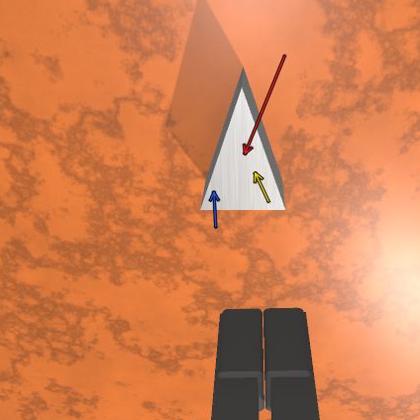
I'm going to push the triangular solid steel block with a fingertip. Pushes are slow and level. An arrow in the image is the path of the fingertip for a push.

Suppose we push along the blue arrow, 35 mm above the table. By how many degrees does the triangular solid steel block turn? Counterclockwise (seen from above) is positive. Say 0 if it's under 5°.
-12
